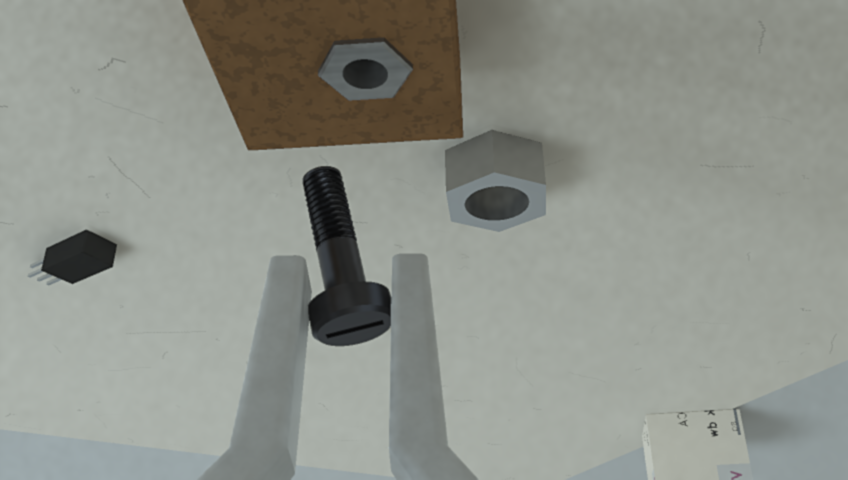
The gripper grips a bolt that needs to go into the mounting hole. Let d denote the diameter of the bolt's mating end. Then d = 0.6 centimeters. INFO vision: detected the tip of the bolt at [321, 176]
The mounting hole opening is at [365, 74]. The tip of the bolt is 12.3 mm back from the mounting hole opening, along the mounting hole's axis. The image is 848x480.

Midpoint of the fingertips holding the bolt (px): [351, 275]
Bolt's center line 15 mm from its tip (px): [340, 265]
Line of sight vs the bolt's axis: 56°
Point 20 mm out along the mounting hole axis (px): [361, 190]
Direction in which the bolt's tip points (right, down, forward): [-0.23, -0.84, 0.48]
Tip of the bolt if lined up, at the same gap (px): [363, 143]
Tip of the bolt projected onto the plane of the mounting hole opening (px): [325, 110]

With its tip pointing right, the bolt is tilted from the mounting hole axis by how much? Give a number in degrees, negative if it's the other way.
-13

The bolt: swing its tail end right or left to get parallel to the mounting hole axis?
Left

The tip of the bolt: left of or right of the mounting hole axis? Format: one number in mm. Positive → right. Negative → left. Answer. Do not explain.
-5.7

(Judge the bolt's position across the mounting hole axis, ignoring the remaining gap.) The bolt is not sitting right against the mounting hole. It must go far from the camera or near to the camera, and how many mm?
Near to the camera, by 8.8 mm.
